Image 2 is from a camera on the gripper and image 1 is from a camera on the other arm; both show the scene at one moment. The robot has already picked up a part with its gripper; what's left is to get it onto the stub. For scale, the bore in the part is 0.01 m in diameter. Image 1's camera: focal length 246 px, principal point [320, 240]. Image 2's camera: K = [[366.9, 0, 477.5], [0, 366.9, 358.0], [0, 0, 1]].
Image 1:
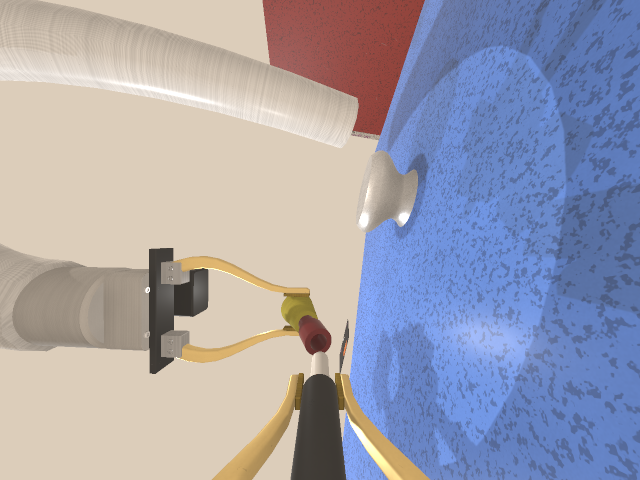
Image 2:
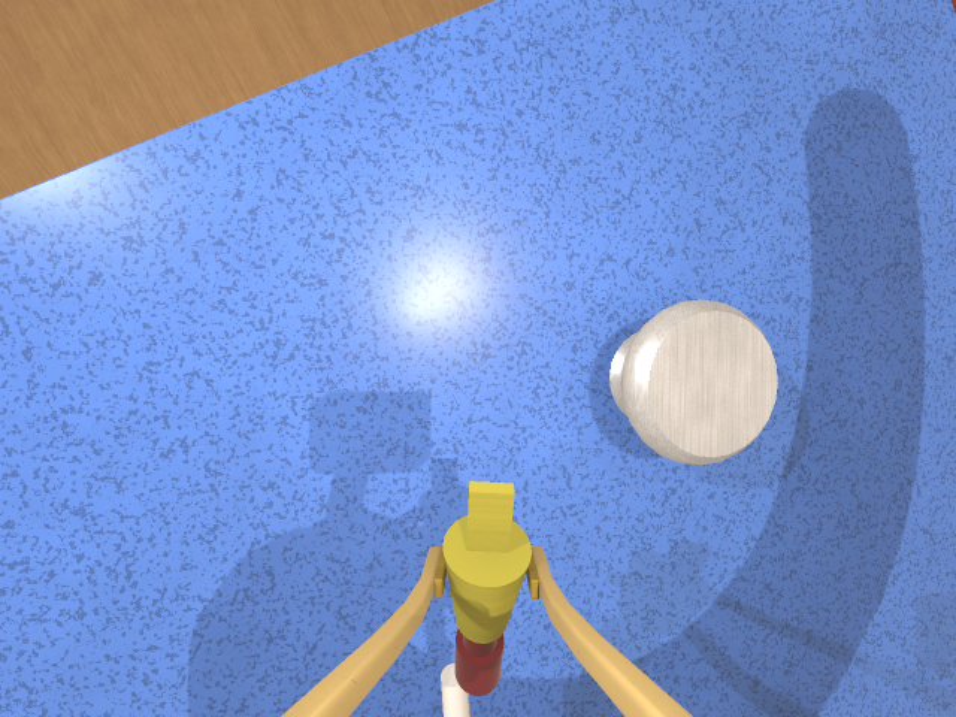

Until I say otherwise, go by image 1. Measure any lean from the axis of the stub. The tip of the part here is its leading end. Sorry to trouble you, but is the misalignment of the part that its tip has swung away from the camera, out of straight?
Yes

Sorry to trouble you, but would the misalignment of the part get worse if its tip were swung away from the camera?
Yes

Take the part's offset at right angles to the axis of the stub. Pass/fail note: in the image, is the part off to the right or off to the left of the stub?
Off to the left

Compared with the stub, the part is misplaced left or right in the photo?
Left

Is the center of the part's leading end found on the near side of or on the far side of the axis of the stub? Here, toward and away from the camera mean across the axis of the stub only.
near side

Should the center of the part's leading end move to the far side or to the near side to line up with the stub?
far side

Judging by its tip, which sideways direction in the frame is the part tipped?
Right

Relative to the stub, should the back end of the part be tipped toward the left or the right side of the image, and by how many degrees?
Toward the right side, 18.0 degrees
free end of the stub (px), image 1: [320, 359]
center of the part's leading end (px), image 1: [318, 342]
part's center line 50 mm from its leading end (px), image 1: [299, 312]
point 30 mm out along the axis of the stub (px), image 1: [320, 340]
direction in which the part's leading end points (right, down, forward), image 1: [0.30, 0.07, -0.95]
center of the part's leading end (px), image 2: [477, 668]
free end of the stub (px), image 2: [453, 674]
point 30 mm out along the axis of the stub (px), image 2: [448, 593]
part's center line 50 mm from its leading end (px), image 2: [485, 566]
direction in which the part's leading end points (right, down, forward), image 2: [-0.05, 0.93, 0.37]
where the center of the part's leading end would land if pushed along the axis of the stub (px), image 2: [478, 676]
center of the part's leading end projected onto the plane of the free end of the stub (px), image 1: [318, 344]

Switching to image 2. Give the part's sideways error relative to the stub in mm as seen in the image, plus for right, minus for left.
+8.6 mm

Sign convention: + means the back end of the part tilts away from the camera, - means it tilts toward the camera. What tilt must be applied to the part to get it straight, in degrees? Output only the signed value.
+18.6

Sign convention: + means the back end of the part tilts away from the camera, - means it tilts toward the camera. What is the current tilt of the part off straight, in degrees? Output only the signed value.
-18.6
